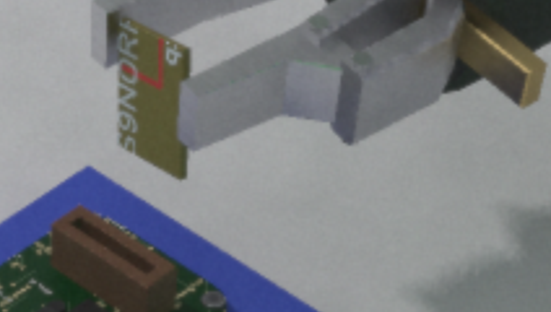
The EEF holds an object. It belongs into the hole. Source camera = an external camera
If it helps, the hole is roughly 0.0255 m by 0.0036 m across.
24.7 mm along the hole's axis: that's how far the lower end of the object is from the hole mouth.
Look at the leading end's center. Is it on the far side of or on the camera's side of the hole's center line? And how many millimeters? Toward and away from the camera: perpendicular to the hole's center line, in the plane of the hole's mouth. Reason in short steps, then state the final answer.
Leading end at (151, 161), hole at (113, 244)
Gap along the axis ≈ 24.7 mm
Pushed straight in, it lands at (148, 240)
Its miss has a component of 5.1 px away from the camera
Scale that way ≈ 2.79 px/mm
Offset = 5.1 / 2.79 = 1.8 mm
Answer: Far side, 1.8 mm
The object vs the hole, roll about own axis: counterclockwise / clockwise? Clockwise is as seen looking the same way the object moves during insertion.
Clockwise
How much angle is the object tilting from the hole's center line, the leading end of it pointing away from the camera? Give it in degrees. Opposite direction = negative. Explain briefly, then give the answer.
If it were straight, the object would be seen about 50° from end-on
It's seen about 65° from end-on
Its upper end leans 65 - 50 = 15° away from the camera, so its leading end points towards the camera
Answer: -15
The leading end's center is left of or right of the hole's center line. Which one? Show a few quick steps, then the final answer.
Leading end at (151, 161), hole at (113, 244)
Gap along the axis ≈ 24.7 mm
Pushed straight in, it lands at (148, 240)
Its miss has a component of 34.9 px right
Scale that way ≈ 4.15 px/mm
Offset = 34.9 / 4.15 = 8.4 mm
Answer: Right
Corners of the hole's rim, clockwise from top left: (70, 223), (80, 216), (157, 266), (147, 273)
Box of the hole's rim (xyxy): [70, 216, 157, 273]
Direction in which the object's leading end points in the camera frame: [-0.01, 0.86, 0.51]
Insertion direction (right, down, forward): [-0.02, 0.70, 0.72]
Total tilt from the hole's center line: 15°
